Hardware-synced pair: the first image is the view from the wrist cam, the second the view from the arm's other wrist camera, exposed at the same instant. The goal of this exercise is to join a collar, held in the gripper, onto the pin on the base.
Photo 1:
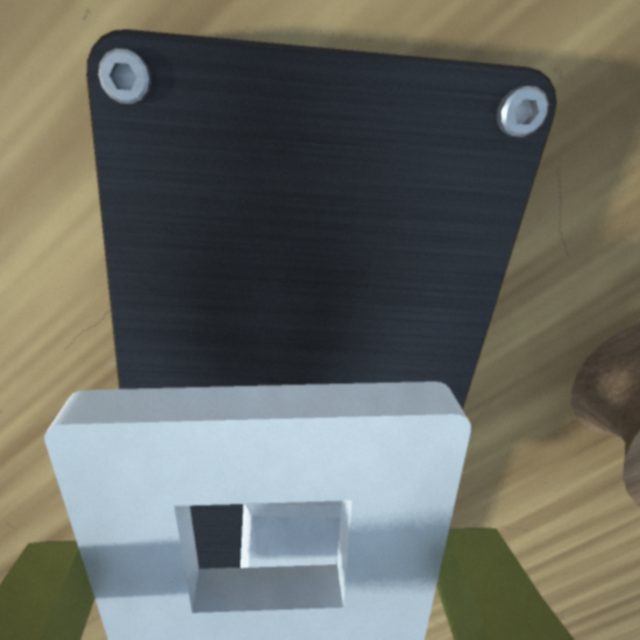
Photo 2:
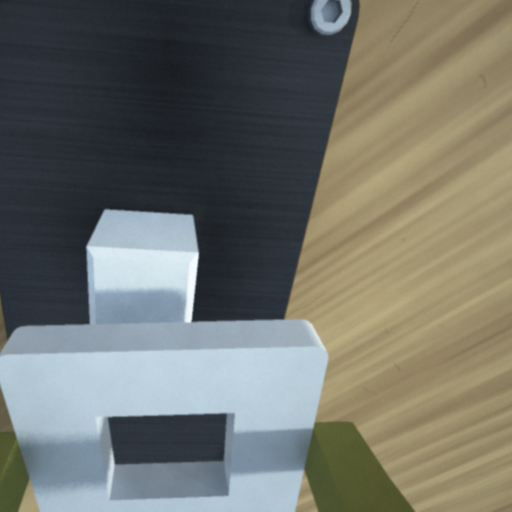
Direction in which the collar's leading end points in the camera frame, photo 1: [-0.03, -0.44, 0.90]
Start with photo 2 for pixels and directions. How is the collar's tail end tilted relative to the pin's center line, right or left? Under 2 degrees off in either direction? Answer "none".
none
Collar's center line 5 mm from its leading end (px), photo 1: x=265, y=555
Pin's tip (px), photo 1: x=294, y=548
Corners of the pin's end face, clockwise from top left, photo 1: x=251, y=516, x=344, y=518, x=333, y=578, x=247, y=576
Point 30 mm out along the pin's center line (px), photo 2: x=112, y=505
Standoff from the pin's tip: 9 mm
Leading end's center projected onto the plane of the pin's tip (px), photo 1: x=267, y=466
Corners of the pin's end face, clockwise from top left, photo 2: x=93, y=257, x=190, y=263, x=182, y=338, x=96, y=334
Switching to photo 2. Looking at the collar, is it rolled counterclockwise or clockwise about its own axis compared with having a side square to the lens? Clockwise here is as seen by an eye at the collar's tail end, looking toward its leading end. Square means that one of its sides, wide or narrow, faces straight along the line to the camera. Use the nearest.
Counterclockwise
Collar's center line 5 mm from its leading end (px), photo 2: x=167, y=455
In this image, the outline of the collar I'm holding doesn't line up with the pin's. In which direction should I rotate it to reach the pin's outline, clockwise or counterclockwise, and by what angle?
Clockwise, 5°.
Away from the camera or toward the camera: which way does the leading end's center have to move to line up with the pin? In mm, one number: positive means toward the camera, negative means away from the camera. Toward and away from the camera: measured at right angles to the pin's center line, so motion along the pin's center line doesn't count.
+18
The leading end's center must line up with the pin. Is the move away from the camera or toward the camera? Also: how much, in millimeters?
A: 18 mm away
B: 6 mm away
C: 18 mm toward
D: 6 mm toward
C
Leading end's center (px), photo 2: x=167, y=425
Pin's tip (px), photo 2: x=140, y=300
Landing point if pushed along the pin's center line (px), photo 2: x=168, y=382
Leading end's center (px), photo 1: x=266, y=518
